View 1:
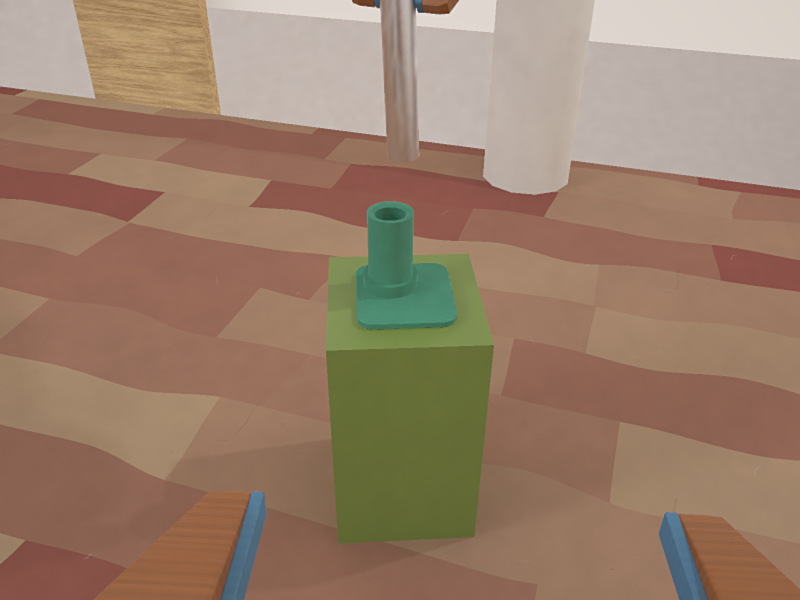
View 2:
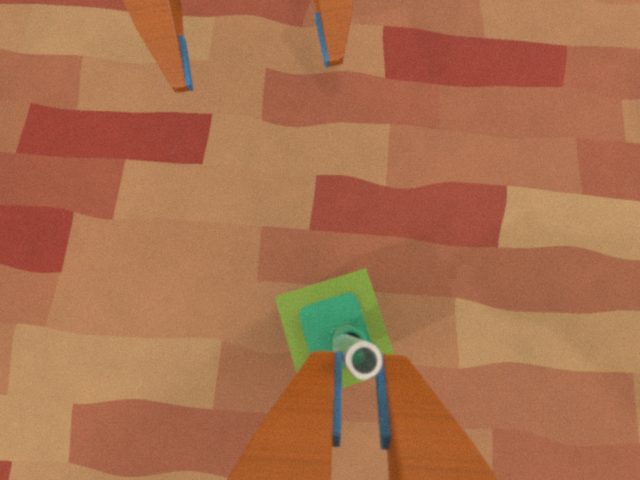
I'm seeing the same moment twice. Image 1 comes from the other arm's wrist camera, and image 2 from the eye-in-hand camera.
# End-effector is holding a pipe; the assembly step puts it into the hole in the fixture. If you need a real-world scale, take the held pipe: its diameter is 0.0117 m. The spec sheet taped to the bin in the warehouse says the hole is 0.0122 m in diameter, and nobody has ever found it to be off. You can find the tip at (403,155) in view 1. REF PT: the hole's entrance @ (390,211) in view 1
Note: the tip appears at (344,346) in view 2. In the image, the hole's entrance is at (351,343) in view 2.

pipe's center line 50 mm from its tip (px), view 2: (357,355)
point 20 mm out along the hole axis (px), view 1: (390,163)
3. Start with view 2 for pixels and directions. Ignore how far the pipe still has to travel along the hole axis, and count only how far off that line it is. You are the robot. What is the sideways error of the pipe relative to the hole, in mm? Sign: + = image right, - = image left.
-5 mm
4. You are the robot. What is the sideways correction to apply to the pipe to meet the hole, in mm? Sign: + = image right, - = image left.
+5 mm
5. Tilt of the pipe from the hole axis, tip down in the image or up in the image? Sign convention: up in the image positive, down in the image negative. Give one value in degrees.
-1.1
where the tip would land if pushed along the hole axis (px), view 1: (402,213)
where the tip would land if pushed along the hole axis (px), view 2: (342,342)
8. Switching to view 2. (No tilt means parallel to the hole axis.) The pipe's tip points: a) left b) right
a
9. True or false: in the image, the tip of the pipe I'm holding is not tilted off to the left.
False
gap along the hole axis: 24 mm
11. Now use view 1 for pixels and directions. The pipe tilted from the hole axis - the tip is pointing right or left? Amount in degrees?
right, 2.5°
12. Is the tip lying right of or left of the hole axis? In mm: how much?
right, 5 mm
